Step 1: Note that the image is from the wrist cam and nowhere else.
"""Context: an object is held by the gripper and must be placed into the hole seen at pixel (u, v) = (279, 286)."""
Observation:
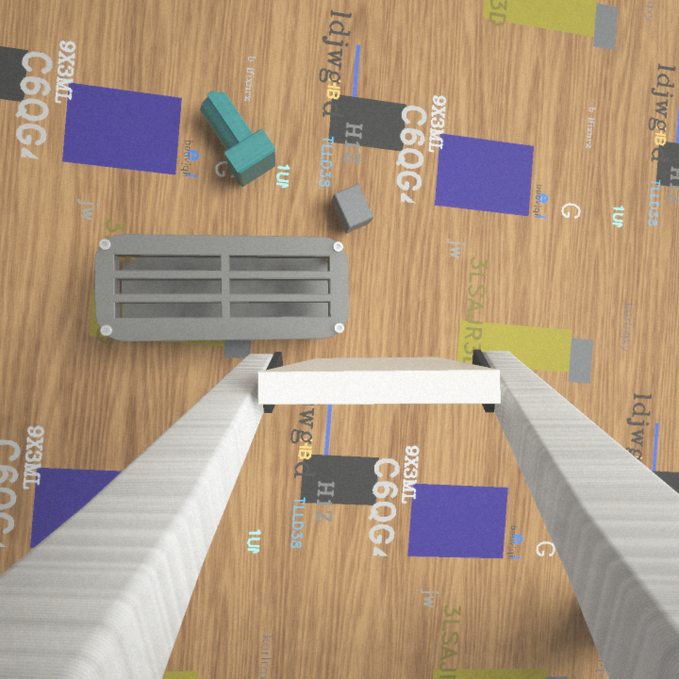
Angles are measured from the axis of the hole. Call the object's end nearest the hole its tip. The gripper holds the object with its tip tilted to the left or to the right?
The tip is tilted to the right.
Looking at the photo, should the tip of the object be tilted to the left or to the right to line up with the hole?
To the left.
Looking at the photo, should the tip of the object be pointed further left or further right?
It should be pointed further left.
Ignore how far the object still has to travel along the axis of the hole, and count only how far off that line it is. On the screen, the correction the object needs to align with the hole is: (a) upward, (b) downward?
(a) upward
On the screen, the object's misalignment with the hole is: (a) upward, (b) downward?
(b) downward
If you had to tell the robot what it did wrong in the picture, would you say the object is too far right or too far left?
I'd say it's too far right.
